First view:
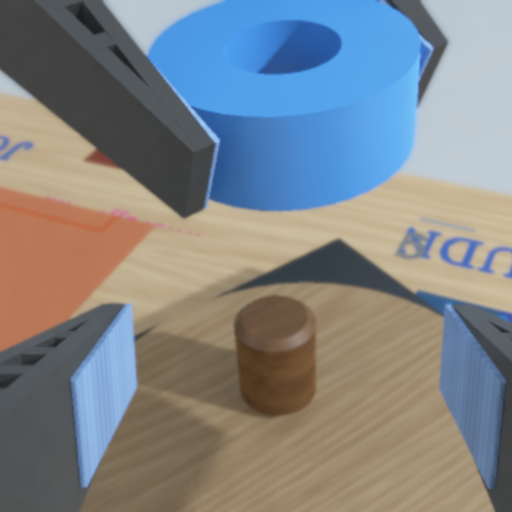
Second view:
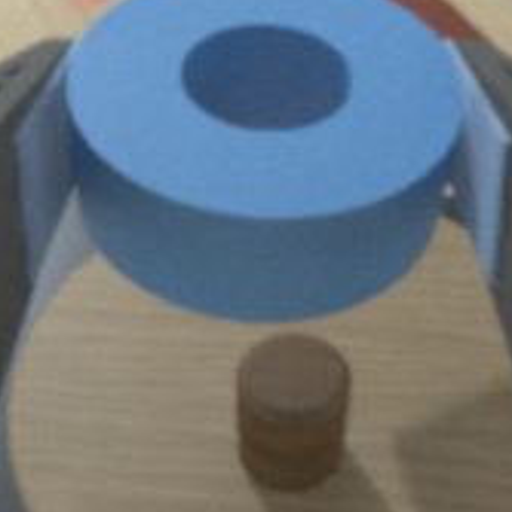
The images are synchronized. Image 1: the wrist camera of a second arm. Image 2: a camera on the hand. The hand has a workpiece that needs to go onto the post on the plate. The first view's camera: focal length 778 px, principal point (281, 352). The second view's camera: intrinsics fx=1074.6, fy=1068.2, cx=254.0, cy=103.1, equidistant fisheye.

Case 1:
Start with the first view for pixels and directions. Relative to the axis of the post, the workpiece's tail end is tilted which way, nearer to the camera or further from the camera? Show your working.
If it were straight, the workpiece would be seen about 61° from end-on
It's seen about 59° from end-on
Its tail end leans 61 - 59 = 2° nearer to the camera, so its leading end points further from the camera
Answer: Nearer
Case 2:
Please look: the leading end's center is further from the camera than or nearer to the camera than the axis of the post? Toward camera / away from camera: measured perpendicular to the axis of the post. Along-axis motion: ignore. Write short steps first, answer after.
The first view: leading end at (288, 137), post at (274, 316)
The second view: leading end at (259, 181), post at (294, 371)
Let g be the gap along the axis, d the offset away from the first view's camera, and s the offset to the right in the first view
s ≈ 4.7 mm
In the first view it looks 36.7 mm out along the axis: 0.75 g + 0.67 d - 0.01 s = 36.7
In the second view it looks 26.5 mm out along the axis: 0.58 g - 0.66 d + 0.47 s = 26.5
Solving: g = 45.9 mm, d = 3.5 mm
Answer: Further
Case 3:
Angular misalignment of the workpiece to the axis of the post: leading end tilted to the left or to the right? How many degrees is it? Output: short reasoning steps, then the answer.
Leading end at (288, 137)
10 mm back along its center line: (285, 91)
If it were straight, that would be at (287, 91)
The difference has a component of 1.9 px to the left
At about 5.1 px/mm, that's 1.9 / 5.1 = 0.4 mm
Its tail end leans asin(0.4 / 10) = 2° that way, so its leading end points to the right
Answer: 2° right
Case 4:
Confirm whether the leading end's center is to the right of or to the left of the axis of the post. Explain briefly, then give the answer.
Leading end at (288, 137), post at (274, 316)
Gap along the axis ≈ 46.0 mm
Pushed straight on, it lands at (293, 306)
Its miss has a component of 19.3 px to the right
Scale that way ≈ 4.08 px/mm
Offset = 19.3 / 4.08 = 4.7 mm
Answer: Right
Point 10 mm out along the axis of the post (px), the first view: (272, 285)
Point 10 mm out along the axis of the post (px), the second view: (295, 336)
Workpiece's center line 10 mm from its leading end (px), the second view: (263, 128)
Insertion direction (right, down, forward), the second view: [0.00, 0.76, 0.65]
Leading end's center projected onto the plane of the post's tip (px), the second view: (259, 371)
